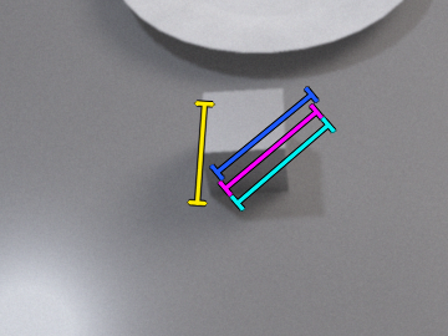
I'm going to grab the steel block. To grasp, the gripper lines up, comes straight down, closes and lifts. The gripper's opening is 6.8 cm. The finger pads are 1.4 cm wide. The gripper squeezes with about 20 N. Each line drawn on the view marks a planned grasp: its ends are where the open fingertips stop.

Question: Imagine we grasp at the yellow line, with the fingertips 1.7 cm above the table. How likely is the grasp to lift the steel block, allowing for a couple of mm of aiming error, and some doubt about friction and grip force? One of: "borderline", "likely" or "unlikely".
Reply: likely
